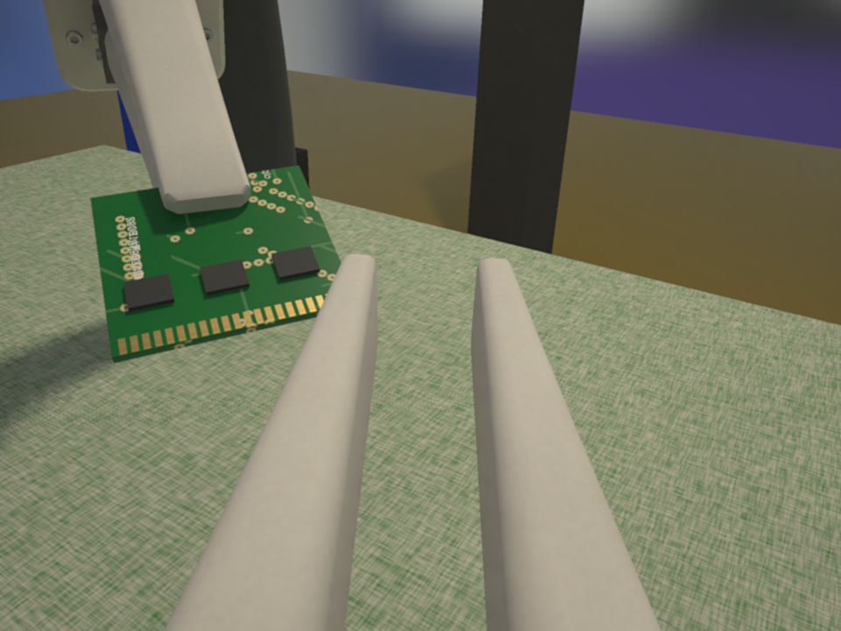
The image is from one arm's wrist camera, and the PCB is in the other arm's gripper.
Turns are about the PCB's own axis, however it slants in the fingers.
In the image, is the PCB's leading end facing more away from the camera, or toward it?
toward
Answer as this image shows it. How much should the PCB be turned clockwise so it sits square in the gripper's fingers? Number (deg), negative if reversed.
5
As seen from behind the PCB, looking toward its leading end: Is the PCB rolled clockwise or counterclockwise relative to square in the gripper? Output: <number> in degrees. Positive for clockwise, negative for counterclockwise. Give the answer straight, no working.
5
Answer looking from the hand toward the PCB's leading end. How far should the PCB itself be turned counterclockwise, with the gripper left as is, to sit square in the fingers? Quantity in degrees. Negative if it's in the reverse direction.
5
